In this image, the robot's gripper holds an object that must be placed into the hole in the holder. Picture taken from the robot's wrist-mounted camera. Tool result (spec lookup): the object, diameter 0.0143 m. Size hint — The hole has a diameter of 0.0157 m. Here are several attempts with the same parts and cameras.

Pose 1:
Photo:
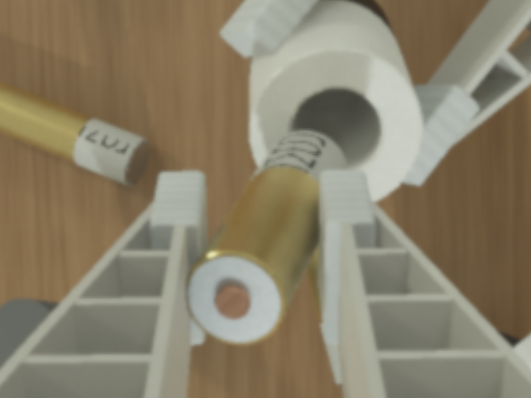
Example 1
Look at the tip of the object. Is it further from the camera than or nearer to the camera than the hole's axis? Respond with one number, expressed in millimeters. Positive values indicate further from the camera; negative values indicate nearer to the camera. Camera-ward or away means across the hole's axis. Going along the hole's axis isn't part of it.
4.4
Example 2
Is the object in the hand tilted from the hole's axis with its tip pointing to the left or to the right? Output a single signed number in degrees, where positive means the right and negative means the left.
13
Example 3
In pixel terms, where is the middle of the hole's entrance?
(336, 132)
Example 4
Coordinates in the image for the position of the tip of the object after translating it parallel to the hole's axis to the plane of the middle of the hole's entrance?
(306, 161)

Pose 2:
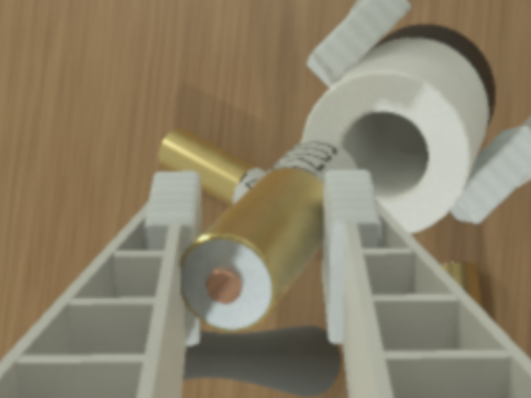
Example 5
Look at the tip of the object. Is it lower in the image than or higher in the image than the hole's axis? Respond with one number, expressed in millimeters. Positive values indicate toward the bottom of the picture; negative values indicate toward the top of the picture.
2.6
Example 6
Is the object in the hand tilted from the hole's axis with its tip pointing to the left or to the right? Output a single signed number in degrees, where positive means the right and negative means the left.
2
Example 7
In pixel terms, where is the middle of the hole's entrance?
(384, 156)
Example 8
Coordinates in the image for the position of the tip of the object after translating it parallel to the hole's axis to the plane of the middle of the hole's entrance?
(330, 166)

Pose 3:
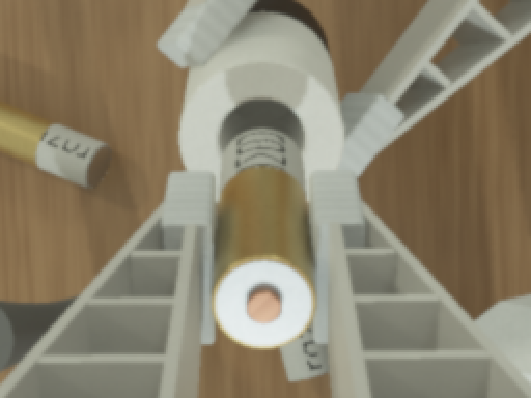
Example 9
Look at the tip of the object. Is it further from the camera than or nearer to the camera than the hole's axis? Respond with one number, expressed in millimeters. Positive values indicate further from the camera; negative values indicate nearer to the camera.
0.0
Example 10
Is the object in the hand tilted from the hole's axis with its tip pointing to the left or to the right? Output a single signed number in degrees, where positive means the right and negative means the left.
0
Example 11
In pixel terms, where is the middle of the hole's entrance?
(262, 140)
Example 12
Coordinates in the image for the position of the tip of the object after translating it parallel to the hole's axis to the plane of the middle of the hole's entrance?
(262, 140)

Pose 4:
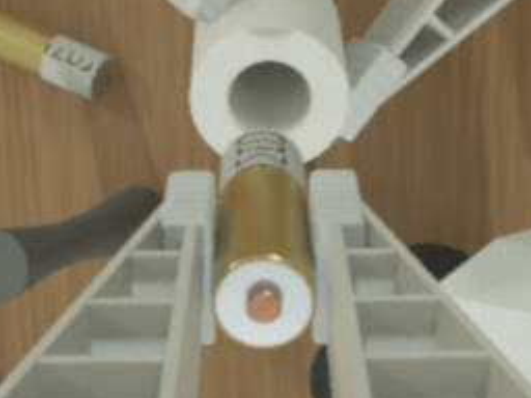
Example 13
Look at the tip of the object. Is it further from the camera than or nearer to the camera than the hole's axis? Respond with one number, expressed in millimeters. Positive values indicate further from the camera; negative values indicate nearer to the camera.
1.1
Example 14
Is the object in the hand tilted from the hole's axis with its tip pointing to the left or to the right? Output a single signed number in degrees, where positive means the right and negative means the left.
0
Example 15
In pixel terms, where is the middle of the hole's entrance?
(270, 100)
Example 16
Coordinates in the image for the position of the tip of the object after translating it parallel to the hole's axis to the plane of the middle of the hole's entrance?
(261, 106)

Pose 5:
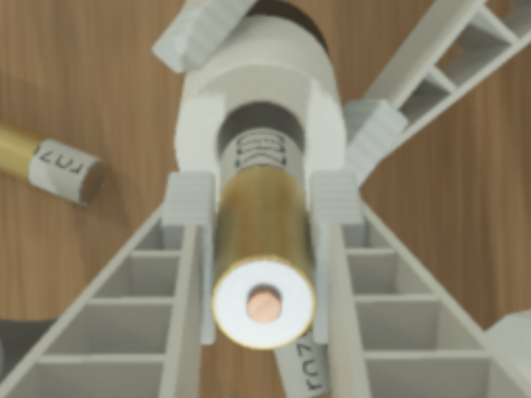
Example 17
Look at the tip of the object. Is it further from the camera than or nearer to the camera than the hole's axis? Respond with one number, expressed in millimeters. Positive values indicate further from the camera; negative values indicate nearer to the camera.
2.2
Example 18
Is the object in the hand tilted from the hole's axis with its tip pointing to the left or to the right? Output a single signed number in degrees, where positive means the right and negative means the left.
0
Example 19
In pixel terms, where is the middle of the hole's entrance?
(261, 145)
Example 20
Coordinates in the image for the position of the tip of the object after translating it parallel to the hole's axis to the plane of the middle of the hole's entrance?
(262, 157)

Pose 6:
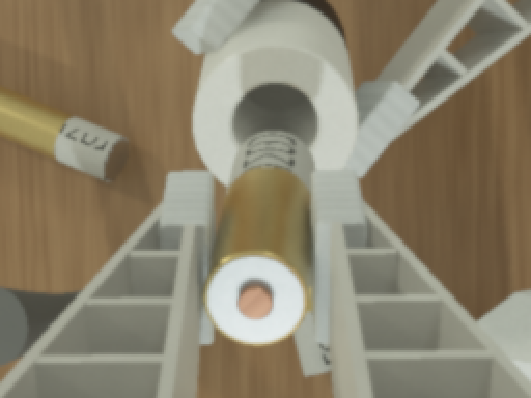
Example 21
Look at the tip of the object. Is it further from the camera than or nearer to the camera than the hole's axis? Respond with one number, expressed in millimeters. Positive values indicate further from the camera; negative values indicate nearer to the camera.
3.2
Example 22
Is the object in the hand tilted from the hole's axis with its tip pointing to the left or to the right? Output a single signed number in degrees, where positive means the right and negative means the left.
2
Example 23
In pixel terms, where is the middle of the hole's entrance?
(275, 125)
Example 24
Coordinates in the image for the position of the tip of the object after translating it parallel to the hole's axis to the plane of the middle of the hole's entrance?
(275, 142)

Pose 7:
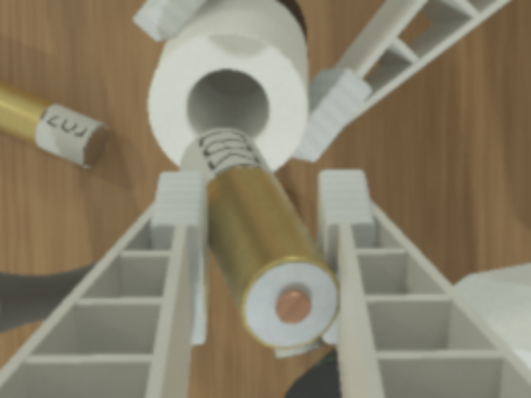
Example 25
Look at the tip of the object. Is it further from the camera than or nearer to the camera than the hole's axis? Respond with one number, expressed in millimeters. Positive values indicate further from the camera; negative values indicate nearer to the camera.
2.1
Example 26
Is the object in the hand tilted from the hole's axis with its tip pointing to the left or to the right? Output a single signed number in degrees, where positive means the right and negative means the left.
-15
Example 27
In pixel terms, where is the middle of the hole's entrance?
(228, 110)
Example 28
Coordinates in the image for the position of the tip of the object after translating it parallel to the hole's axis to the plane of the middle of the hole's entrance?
(228, 121)

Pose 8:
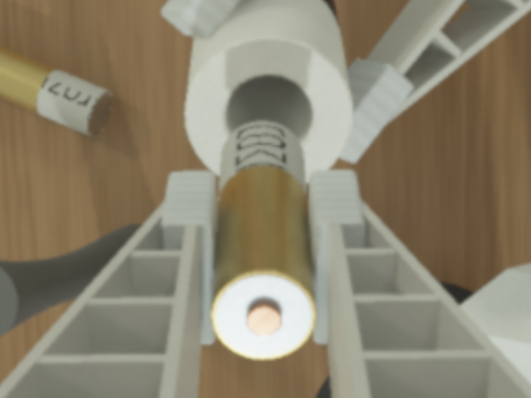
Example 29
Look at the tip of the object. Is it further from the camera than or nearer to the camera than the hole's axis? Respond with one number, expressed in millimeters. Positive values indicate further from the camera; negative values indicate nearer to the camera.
2.4
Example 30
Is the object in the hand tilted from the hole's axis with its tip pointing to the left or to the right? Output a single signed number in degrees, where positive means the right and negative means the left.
0
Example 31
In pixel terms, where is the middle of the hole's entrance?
(269, 117)
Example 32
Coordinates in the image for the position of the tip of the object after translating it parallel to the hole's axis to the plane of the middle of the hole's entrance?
(262, 130)
